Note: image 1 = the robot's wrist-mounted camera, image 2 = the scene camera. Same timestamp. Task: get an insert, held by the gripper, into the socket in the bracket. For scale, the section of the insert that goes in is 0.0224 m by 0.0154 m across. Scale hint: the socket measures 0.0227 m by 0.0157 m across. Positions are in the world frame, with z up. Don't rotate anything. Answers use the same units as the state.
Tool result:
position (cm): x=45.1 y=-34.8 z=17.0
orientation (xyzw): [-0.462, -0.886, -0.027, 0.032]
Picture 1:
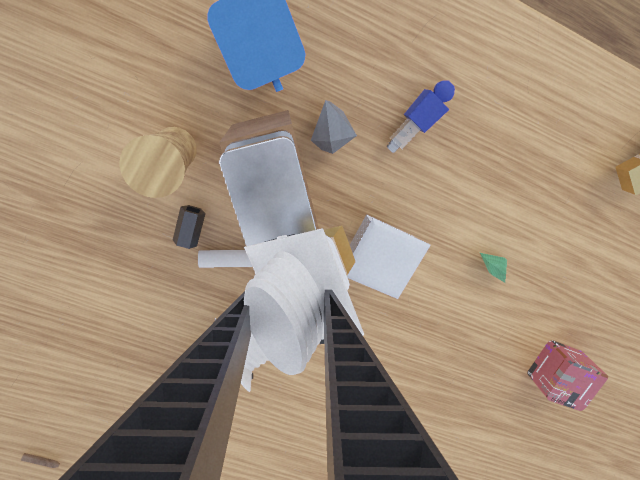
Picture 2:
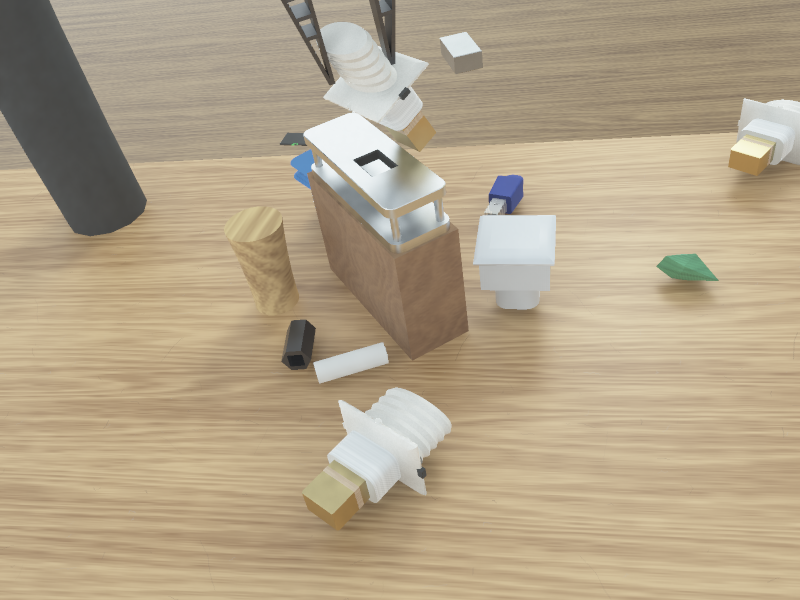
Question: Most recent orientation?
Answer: [-0.462, -0.886, -0.027, 0.032]

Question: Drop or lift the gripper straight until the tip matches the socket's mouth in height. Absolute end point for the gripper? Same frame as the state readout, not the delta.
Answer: x=45.1 y=-34.8 z=16.6
